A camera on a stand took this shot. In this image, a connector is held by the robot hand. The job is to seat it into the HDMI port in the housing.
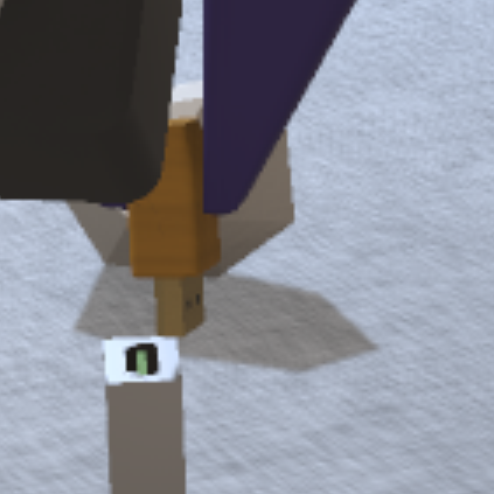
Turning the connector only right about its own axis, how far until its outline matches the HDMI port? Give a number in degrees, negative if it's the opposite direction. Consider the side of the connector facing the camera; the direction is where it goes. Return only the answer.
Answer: +15
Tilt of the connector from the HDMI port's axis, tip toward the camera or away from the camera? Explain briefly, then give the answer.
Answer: If it were straight, the connector would be seen about 72° from end-on
It's seen about 82° from end-on
Its top leans 82 - 72 = 10° away from the camera, so its tip points toward the camera
Answer: toward
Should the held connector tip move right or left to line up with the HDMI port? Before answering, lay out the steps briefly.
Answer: Tip at [179, 331], HDMI port at [141, 359]
Gap along the axis ≈ 4.0 mm
Pushed straight in, it lands at [180, 356]
Its miss has a component of 38.6 px right
Scale that way ≈ 6.81 px/mm
Offset = 38.6 / 6.81 = 5.7 mm
Answer: left
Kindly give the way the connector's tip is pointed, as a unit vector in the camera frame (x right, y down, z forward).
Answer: [0.05, 1.00, 0.09]
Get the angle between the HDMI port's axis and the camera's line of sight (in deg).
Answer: 72°
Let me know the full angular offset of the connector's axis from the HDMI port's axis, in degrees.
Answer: 10°
